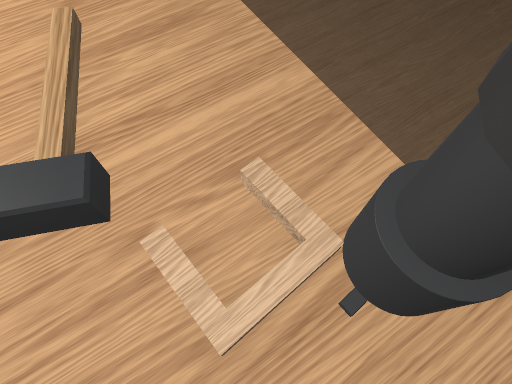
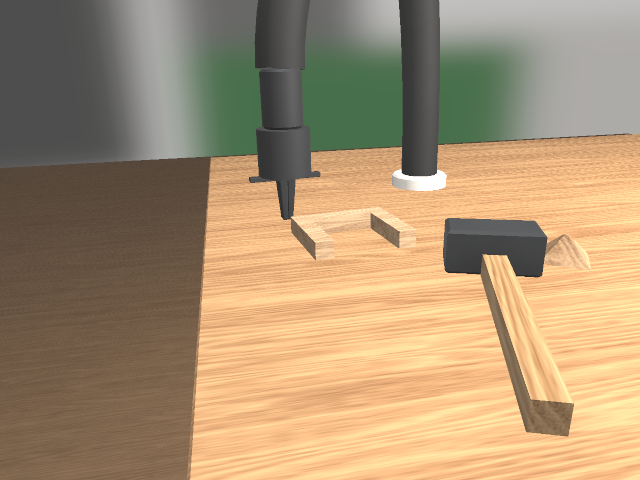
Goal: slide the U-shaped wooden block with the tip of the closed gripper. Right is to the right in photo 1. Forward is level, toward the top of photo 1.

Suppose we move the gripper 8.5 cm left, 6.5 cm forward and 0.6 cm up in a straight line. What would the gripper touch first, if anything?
The U-shaped wooden block
